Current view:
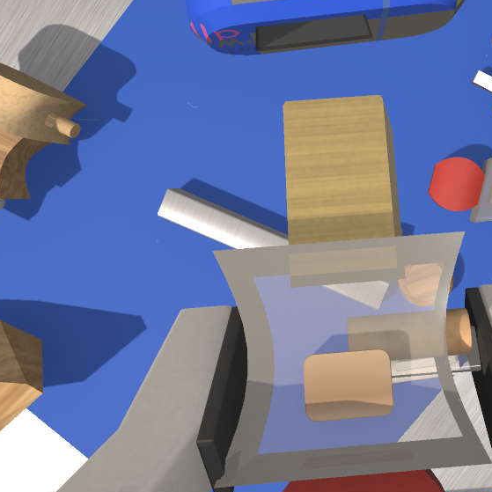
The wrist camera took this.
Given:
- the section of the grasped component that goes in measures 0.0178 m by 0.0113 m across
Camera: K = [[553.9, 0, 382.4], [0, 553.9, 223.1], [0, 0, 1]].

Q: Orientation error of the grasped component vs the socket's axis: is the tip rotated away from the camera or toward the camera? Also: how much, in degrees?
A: 17° away
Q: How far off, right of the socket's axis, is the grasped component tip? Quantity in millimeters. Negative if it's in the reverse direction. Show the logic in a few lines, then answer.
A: Tip at [335, 113], socket at [313, 33]
Gap along the axis ≈ 12.4 mm
Pushed straight in, it lands at [324, 33]
Its miss has a component of 11.2 px right
Scale that way ≈ 6.53 px/mm
Offset = 11.2 / 6.53 = 1.7 mm
So: 1.7
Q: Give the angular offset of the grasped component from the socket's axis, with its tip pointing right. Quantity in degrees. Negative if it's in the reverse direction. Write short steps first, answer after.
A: Tip at [335, 113]
50 mm back along its center line: [357, 457]
If it were straight, that would be at [379, 425]
The difference has a component of 24.2 px left
At about 6.81 px/mm, that's 24.2 / 6.81 = 3.6 mm
Its back end leans asin(3.6 / 50) = 4° that way, so its tip points right
So: 4
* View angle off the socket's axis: 74°
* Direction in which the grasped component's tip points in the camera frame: [-0.08, -0.97, 0.24]
